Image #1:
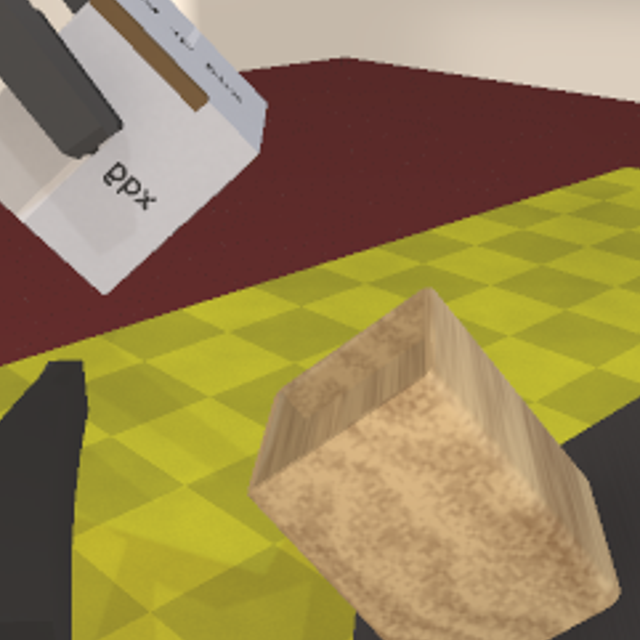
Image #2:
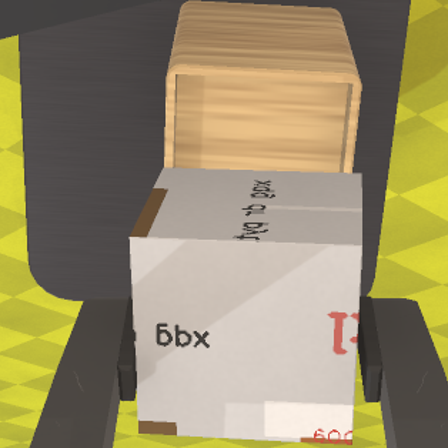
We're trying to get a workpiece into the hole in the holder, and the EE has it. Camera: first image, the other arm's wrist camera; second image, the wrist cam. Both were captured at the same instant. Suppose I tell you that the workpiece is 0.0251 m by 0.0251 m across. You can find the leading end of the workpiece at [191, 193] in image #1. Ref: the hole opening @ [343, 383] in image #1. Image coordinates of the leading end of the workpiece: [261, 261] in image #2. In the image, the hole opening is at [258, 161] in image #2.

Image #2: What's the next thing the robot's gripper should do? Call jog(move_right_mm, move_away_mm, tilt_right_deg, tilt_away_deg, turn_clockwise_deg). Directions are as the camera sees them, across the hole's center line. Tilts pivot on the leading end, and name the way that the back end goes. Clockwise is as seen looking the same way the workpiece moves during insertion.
jog(0.1, -1.2, 5, 3, 3)
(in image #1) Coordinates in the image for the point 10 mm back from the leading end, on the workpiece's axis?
[132, 135]
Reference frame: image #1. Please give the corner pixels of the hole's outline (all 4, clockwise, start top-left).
[280, 390], [423, 290], [424, 373], [253, 488]
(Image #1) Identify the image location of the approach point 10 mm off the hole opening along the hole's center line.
[296, 328]
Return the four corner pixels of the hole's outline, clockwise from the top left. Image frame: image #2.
[175, 73], [353, 83], [335, 243], [171, 234]
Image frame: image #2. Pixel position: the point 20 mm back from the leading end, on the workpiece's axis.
[247, 330]
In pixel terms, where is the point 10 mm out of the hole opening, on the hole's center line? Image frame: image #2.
[259, 186]
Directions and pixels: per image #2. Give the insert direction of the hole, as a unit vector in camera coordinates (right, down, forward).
[0.01, -0.49, 0.87]
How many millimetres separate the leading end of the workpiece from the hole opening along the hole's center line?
32.0 mm
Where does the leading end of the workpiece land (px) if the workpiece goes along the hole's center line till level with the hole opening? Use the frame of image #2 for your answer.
[258, 168]
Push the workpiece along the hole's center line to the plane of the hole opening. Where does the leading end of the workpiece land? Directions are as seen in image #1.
[350, 378]
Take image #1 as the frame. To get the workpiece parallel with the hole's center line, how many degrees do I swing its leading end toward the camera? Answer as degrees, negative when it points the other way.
4
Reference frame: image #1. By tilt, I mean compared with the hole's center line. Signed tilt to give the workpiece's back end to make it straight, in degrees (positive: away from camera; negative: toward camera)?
+4°
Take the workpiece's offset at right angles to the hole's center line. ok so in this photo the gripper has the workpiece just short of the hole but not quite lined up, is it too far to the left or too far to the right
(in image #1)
too far to the right
